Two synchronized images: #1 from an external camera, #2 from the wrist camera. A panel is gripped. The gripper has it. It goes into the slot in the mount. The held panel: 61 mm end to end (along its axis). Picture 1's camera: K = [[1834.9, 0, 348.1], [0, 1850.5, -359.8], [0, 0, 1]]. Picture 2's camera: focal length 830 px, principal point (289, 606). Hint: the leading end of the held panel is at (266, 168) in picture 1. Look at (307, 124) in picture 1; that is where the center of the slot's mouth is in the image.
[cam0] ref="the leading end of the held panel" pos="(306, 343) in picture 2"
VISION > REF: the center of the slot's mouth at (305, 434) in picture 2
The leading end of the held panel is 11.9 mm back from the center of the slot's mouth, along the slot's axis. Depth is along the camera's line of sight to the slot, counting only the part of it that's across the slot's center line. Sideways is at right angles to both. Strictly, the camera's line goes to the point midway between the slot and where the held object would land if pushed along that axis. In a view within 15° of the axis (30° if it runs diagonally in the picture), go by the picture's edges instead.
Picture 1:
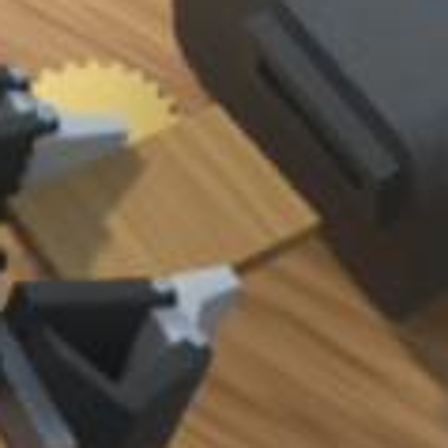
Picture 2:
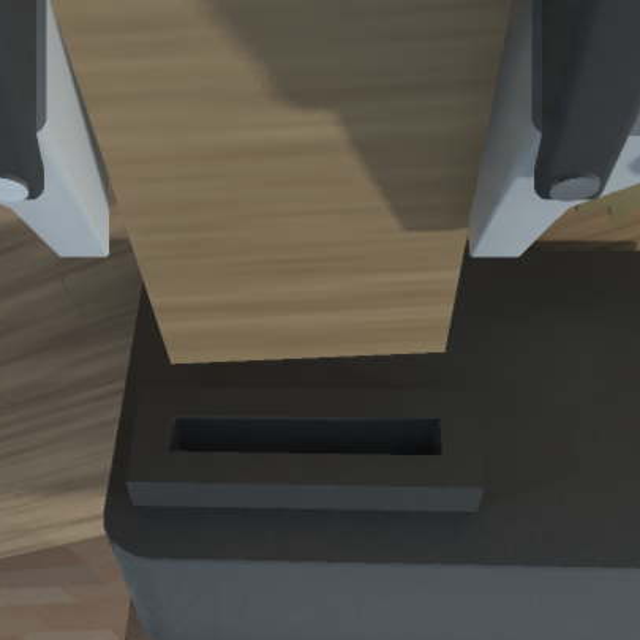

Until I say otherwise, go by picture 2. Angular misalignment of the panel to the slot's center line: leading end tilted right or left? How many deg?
right, 2°
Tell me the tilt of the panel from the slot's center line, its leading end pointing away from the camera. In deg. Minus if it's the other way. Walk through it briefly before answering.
If it were straight, the panel would be seen about 46° from end-on
It's seen about 36° from end-on
Its back end leans 46 - 36 = 10° toward the camera, so its leading end points away from the camera
Final answer: 10
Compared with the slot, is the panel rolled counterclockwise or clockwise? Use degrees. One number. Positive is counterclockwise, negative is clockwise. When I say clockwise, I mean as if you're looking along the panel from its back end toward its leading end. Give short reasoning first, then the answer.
Across its leading end, its midline runs from (172, 349) to (443, 336)
Matched to the slot, that would run from (172, 344) to (443, 341)
So it's rolled about 2° counterclockwise
Final answer: 2
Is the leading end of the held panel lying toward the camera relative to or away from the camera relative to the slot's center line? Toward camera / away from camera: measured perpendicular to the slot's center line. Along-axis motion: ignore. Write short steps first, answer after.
Picture 2: leading end at (306, 343), slot at (305, 434)
Picture 1: leading end at (266, 168), slot at (307, 124)
Let g be the gap along the axis, d the offset away from picture 2's camera, and s the offset to the right in picture 2
s ≈ 0.3 mm
In picture 2 it looks 14.3 mm out along the axis: 0.64 g + 0.77 d = 14.3
In picture 1 it looks 13.8 mm out along the axis: 0.94 g + 0.29 d + 0.19 s = 13.8
Solving: g = 12.0 mm, d = 8.6 mm
Final answer: away
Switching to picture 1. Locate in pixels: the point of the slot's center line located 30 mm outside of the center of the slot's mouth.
(203, 182)
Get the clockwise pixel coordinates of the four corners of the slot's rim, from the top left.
(257, 53), (361, 179), (359, 198), (257, 72)
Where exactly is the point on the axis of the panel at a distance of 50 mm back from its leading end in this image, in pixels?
(91, 253)
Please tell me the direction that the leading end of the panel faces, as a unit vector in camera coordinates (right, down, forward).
[0.78, -0.22, 0.59]
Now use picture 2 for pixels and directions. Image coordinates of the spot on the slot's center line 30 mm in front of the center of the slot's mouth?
(304, 289)
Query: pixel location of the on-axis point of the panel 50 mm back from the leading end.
(285, 39)
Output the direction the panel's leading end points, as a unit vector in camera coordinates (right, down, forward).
[0.06, 0.31, 0.95]
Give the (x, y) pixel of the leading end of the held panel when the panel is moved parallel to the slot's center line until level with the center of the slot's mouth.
(306, 395)
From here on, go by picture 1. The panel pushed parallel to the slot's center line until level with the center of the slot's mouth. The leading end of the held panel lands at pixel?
(306, 146)
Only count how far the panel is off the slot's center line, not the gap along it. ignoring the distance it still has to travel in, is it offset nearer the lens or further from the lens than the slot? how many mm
further from the lens, 7.4 mm
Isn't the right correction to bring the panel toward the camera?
Yes
